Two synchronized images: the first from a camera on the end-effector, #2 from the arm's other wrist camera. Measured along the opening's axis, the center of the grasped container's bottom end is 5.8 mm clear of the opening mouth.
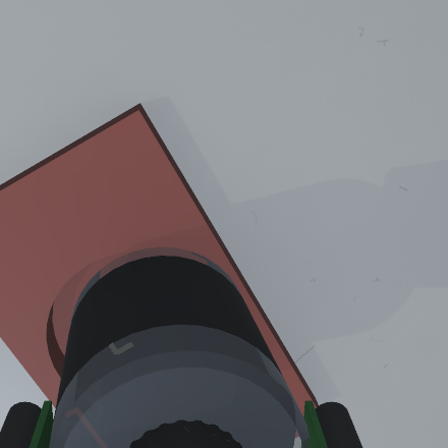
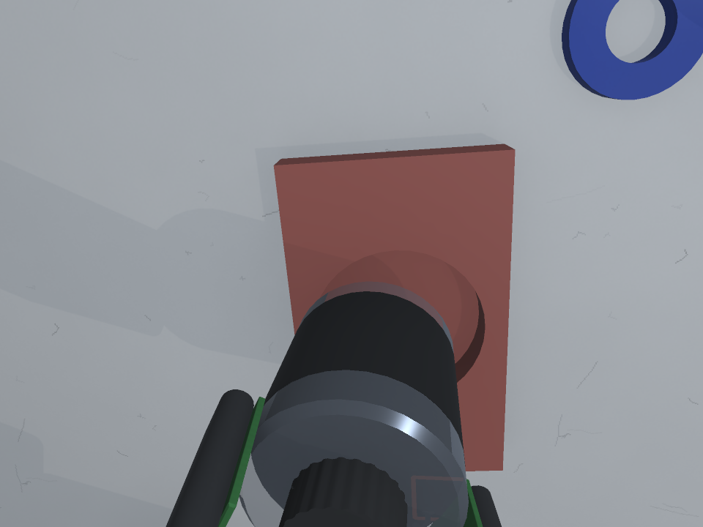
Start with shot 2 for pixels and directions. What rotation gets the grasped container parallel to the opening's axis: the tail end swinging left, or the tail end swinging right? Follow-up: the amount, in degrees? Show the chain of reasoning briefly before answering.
Leading end at (374, 350)
50 mm back along its center line: (353, 469)
If it were straight, that would be at (373, 466)
The difference has a component of 20.6 px left
At about 4.55 px/mm, that's 20.6 / 4.55 = 4.5 mm
Its tail end leans asin(4.5 / 50) = 5° that way, so its leading end points right
Final answer: 5° right

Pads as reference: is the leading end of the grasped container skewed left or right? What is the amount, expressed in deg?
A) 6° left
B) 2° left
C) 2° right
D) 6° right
D

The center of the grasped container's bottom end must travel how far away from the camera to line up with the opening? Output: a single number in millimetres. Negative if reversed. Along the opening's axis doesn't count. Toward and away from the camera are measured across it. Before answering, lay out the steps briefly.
Shot 2: leading end at (374, 350), opening at (398, 331)
Shot 1: leading end at (159, 327), opening at (141, 338)
Let g be the gap along the axis, d the offset away from shot 2's camera, and s the offset to the right in shot 2
s ≈ -7.9 mm
In shot 2 it looks 5.1 mm out along the axis: 0.47 g + 0.88 d + 0.05 s = 5.1
In shot 1 it looks -2.9 mm out along the axis: 0.52 g - 0.72 d + 0.47 s = -2.9
Solving: g = 5.9 mm, d = 3.1 mm
Final answer: -3.1

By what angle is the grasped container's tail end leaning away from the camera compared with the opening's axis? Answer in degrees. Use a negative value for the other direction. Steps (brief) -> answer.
If it were straight, the grasped container would be seen about 30° from end-on
It's seen about 32° from end-on
Its tail end leans 32 - 30 = 2° away from the camera, so its leading end points towards the camera
Final answer: 2
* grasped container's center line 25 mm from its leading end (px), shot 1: (167, 376)
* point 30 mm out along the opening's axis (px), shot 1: (137, 404)
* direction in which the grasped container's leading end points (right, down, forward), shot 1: [-0.10, -0.25, 0.96]
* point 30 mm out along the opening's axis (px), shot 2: (403, 385)
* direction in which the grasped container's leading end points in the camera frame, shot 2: [0.13, -0.37, 0.92]
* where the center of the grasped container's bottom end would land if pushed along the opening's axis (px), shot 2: (374, 340)
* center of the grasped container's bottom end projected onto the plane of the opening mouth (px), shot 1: (159, 317)
